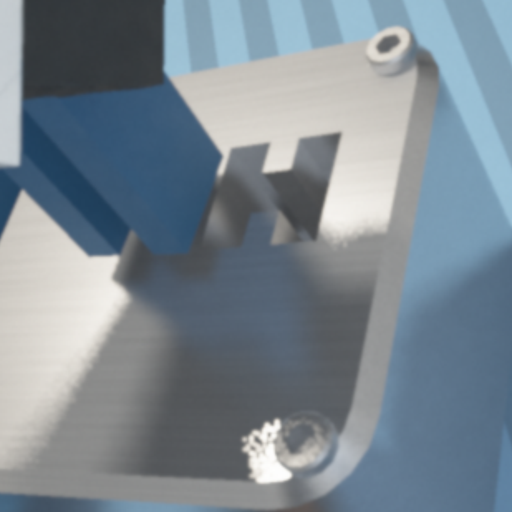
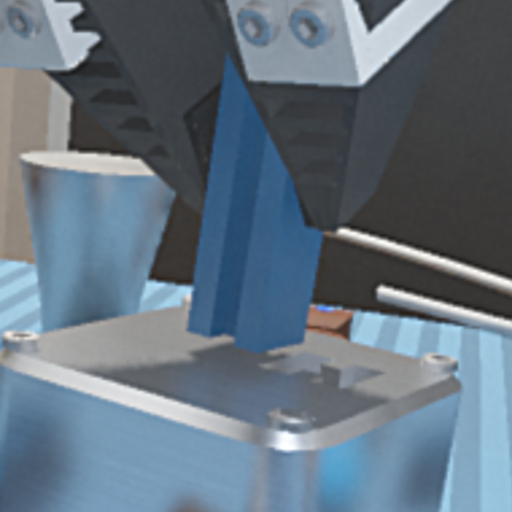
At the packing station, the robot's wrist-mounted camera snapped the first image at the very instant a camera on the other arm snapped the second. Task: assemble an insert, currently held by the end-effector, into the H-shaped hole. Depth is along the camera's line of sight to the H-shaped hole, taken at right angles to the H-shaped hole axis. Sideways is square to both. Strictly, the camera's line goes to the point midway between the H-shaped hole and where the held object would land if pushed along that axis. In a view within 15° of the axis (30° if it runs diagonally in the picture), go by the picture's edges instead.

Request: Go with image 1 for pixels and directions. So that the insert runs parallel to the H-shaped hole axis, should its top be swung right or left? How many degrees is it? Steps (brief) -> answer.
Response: Tip at [156, 206]
10 mm back along its center line: [109, 150]
If it were straight, that would be at [106, 152]
The difference has a component of 3.8 px right
At about 9.21 px/mm, that's 3.8 / 9.21 = 0.4 mm
Its top leans asin(0.4 / 10) = 2° that way, so its tip points left
So: left, 2°

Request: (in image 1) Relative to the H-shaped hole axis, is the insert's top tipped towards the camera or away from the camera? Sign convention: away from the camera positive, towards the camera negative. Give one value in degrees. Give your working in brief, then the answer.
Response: Tip at [156, 206]
10 mm back along its center line: [109, 150]
If it were straight, that would be at [106, 152]
The difference has a component of 0.2 px away from the camera
At about 5.34 px/mm, that's 0.2 / 5.34 = 0.0 mm
Its top leans asin(0.0 / 10) = 0° that way
So: 0

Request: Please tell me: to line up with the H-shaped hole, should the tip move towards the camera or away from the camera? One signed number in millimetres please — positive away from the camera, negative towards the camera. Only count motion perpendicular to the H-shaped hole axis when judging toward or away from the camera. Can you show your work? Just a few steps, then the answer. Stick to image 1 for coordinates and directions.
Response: Image 1: tip at [156, 206], H-shaped hole at [270, 191]
Image 2: tip at [245, 337], H-shaped hole at [322, 369]
Let g be the gap along the axis, d the offset away from image 1's camera, and s the offset to the right in image 1
s ≈ -11.2 mm
In image 1 it looks 6.6 mm out along the axis: 0.74 g + 0.67 d + 0.05 s = 6.6
In image 2 it looks 3.5 mm out along the axis: 0.97 g + 0.24 d + 0.08 s = 3.5
Solving: g = 2.6 mm, d = 7.8 mm
So: -7.8

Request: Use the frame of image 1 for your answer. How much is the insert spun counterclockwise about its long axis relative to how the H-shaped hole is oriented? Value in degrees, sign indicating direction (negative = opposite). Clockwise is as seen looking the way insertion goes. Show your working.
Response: Across its tip, its midline runs from [136, 255] to [174, 160]
Matched to the H-shaped hole, that would run from [138, 255] to [173, 160]
So it's rolled about 2° clockwise
So: -2

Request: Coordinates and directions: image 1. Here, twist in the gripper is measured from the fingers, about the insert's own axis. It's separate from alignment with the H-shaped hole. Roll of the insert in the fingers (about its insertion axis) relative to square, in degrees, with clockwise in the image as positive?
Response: -4°

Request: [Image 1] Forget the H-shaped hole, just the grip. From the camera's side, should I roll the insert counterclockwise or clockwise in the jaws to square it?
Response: clockwise

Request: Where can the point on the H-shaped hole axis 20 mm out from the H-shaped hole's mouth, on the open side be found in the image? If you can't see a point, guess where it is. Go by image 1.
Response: [178, 68]

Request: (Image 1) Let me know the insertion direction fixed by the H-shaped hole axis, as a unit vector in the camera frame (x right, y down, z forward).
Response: [0.42, 0.52, 0.74]

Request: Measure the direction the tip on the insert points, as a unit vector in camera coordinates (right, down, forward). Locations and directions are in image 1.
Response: [0.39, 0.55, 0.74]

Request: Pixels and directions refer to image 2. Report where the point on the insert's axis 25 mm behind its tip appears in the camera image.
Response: [270, 183]

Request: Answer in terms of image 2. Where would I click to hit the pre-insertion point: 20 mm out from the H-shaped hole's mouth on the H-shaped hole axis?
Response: [340, 245]

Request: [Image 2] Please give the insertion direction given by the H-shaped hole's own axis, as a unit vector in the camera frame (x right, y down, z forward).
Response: [-0.10, 0.95, 0.30]

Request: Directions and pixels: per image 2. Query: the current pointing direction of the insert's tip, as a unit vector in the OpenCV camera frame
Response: [-0.14, 0.95, 0.29]

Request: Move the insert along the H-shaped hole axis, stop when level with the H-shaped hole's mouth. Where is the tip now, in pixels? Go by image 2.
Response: [243, 352]

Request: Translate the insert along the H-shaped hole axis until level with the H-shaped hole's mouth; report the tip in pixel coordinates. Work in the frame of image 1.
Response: [168, 219]

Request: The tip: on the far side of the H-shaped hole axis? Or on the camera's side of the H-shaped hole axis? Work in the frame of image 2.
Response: far side

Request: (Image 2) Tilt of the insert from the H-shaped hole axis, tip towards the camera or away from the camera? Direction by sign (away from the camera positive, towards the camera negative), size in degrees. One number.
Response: -1
